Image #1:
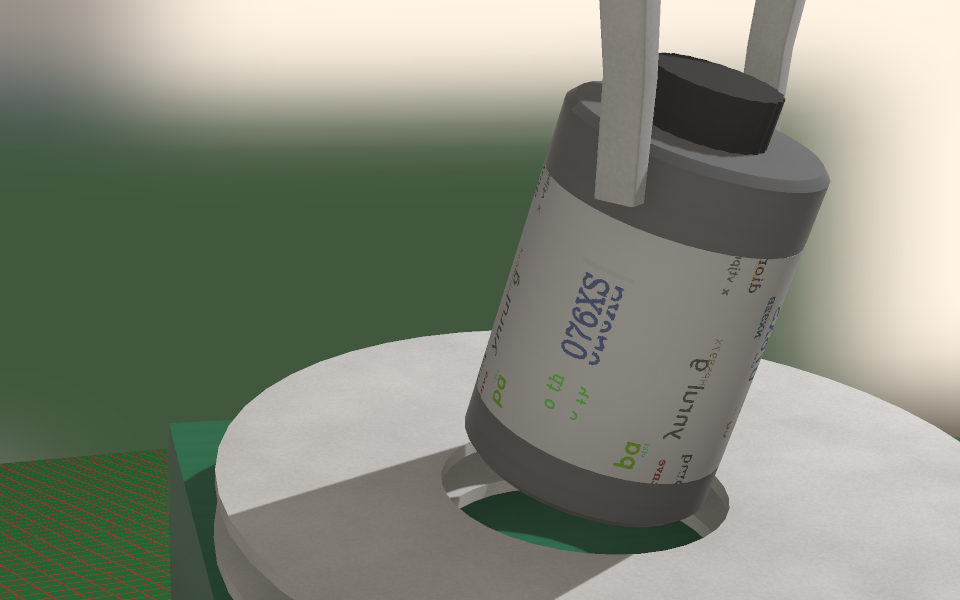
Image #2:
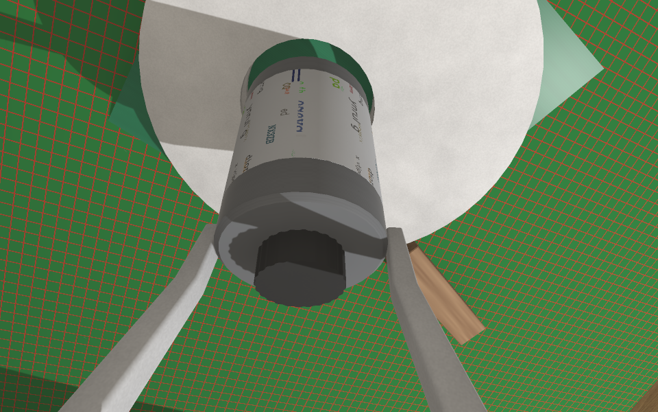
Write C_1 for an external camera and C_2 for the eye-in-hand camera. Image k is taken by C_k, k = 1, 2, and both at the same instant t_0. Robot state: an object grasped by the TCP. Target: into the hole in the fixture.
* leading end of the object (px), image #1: (583, 458)
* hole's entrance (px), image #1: (584, 484)
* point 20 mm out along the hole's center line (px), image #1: (592, 409)
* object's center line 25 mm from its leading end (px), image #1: (615, 370)
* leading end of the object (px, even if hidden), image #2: (307, 112)
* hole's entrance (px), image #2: (307, 110)
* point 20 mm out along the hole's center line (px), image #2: (303, 127)
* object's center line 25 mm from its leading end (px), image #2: (306, 144)
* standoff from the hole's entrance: 6.3 mm
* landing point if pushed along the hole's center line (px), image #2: (308, 108)
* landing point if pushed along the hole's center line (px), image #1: (581, 481)
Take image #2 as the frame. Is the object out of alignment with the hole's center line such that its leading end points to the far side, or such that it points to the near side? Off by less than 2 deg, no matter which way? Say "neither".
near side
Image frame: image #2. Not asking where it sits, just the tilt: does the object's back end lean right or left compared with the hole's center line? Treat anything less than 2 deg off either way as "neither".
right
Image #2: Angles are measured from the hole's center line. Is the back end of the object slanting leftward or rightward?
It slants rightward.
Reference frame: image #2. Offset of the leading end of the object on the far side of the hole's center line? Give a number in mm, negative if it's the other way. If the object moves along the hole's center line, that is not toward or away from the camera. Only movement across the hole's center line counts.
-1.5
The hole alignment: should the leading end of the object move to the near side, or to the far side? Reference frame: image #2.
far side
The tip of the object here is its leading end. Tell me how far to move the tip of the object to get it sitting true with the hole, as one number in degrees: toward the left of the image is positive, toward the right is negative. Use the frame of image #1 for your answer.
-12°
